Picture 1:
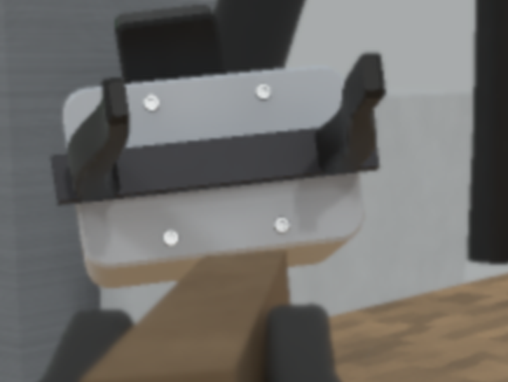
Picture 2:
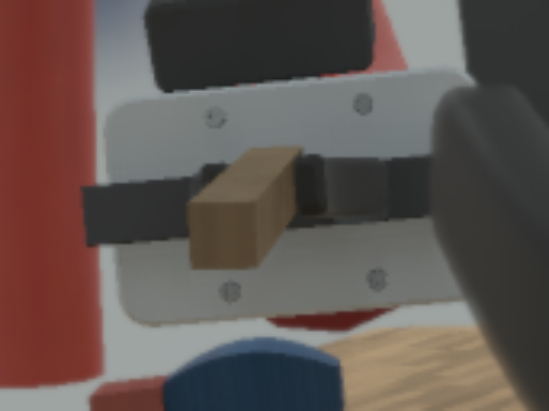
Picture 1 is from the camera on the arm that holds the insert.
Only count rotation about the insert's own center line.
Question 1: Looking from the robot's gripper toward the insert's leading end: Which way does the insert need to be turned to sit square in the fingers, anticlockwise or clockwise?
clockwise

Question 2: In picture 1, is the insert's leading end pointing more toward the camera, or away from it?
away
